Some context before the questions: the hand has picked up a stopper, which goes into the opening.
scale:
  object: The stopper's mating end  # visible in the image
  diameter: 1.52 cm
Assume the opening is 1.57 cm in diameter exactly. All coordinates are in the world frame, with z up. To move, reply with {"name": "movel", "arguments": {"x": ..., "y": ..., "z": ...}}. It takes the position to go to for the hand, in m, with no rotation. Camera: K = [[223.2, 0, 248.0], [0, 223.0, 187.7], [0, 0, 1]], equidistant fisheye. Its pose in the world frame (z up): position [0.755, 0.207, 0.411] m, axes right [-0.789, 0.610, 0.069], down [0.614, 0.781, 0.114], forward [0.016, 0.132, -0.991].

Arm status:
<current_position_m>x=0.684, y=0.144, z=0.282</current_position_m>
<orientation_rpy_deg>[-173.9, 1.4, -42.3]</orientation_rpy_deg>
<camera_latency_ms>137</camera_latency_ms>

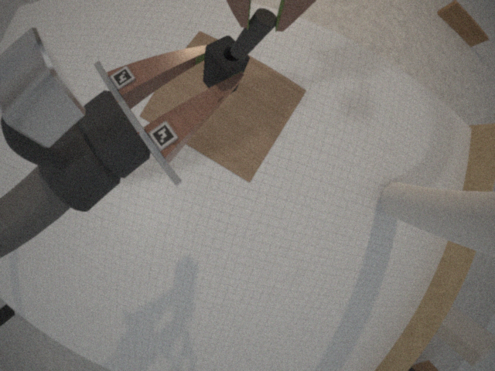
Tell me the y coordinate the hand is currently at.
0.144 m
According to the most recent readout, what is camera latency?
137 ms
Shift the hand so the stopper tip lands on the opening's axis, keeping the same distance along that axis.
{"name": "movel", "arguments": {"x": 0.681, "y": 0.136, "z": 0.281}}
